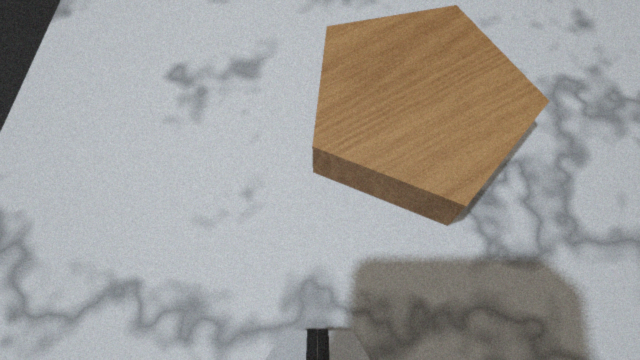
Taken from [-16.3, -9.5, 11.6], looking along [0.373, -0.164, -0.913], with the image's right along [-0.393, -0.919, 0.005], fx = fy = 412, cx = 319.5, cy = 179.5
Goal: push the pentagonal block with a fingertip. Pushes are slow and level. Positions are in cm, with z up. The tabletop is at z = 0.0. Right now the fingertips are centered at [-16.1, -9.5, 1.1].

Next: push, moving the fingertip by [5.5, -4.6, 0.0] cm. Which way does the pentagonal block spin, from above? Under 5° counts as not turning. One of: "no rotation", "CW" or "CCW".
CW

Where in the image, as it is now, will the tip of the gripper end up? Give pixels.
[386, 108]

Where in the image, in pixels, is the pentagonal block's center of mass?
[415, 106]
